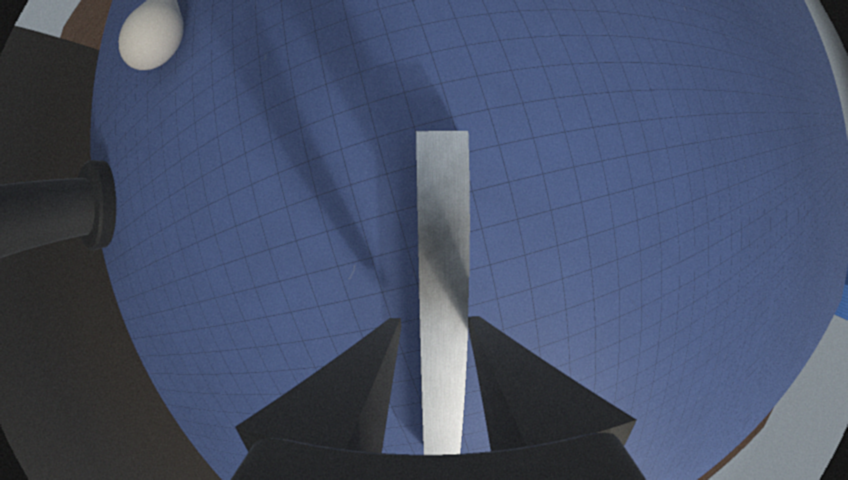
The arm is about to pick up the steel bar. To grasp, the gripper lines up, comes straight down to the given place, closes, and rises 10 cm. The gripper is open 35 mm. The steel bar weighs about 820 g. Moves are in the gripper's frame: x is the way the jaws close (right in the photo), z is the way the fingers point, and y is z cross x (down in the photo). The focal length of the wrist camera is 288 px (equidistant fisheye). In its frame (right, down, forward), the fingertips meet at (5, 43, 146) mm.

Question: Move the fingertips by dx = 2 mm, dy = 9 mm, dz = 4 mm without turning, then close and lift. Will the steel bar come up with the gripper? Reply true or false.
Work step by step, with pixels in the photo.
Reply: Open fingertips: (406, 333) and (470, 332)
Their height above the table: 9 mm
Way in: clear.
The fingers overlap it by 12 mm from their tips.
Width at the pads: 23 mm
Once gripped, the pads press on it head-on.
Weight: about 820 g
Center of mass: (443, 338), 2 mm horizontally from the middle of where it's gripped
The pads can hold that.
Answer: true
